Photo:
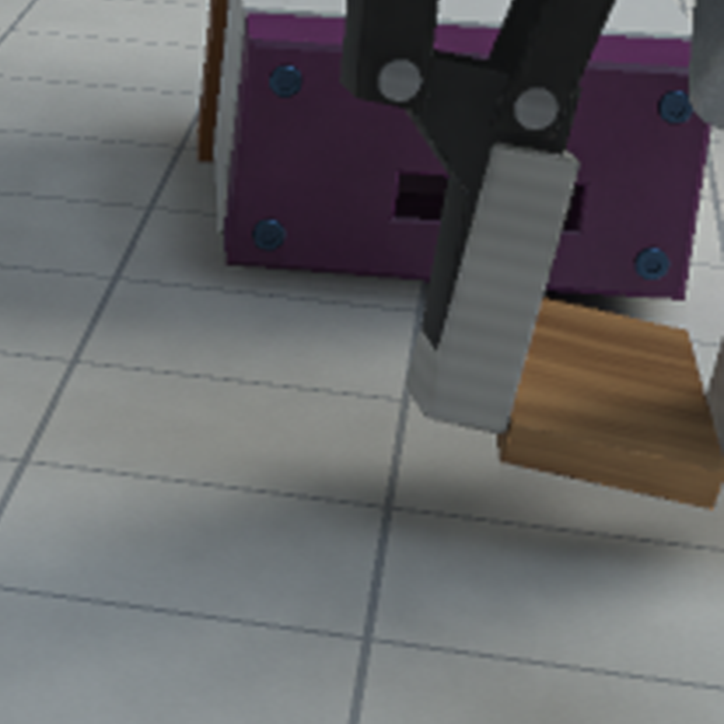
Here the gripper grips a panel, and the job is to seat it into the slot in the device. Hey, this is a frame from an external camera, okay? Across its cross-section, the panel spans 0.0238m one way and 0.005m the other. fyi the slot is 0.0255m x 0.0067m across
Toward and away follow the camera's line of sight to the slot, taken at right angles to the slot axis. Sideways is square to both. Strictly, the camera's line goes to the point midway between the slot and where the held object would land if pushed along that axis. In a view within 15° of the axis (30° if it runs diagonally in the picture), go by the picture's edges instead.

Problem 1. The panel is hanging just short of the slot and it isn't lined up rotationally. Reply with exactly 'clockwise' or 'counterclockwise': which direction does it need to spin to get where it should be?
counterclockwise
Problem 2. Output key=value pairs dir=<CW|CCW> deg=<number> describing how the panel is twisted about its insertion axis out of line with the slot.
dir=CW deg=8.2
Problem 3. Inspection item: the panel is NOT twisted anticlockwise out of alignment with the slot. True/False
True
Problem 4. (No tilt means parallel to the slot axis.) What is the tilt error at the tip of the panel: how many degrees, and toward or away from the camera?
5.5° toward the camera
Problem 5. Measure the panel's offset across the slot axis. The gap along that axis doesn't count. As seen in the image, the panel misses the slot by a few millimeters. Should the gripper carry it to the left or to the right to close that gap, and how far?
To the left, 5.1 mm
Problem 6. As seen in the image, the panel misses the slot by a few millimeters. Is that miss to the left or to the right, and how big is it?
To the right, 5.1 mm
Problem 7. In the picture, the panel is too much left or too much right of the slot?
Too much right
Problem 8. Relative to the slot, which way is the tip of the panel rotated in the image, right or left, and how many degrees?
Right, 4.4 degrees
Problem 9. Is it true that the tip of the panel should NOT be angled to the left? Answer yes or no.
no
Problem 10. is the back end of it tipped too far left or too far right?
left
